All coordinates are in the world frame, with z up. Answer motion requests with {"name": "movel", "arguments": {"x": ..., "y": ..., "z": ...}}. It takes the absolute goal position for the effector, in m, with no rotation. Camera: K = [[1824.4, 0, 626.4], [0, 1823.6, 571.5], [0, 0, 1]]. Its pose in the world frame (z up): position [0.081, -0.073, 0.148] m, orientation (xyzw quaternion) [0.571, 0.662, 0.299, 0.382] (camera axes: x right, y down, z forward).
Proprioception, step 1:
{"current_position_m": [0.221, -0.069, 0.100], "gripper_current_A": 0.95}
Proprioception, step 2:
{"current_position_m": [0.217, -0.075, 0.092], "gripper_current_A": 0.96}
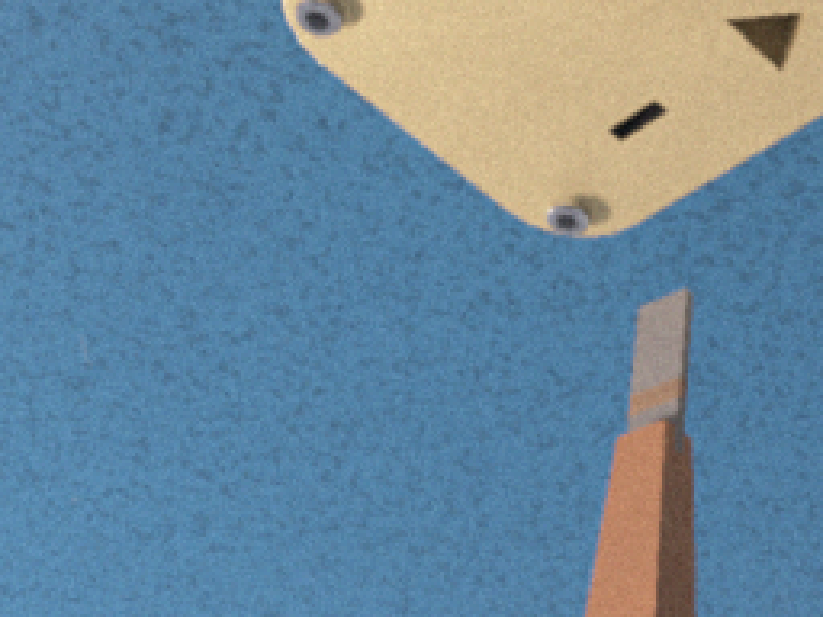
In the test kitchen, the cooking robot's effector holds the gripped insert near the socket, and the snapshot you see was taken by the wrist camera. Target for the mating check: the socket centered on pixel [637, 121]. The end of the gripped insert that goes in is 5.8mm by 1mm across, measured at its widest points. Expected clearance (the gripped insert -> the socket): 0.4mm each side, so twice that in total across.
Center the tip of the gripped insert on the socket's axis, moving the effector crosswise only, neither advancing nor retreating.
{"name": "movel", "arguments": {"x": 0.212, "y": -0.081, "z": 0.092}}

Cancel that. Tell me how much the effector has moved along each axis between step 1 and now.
[-0.004, -0.006, -0.008]

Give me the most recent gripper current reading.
0.96 A

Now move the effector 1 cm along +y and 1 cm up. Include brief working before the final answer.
Now at [0.217, -0.075, 0.092]
Move by [0.000, 0.010, 0.010]
x: 0.217 + 0.000 = 0.217
y: -0.075 + 0.010 = -0.065
z: 0.092 + 0.010 = 0.102
Final answer: {"name": "movel", "arguments": {"x": 0.217, "y": -0.065, "z": 0.102}}
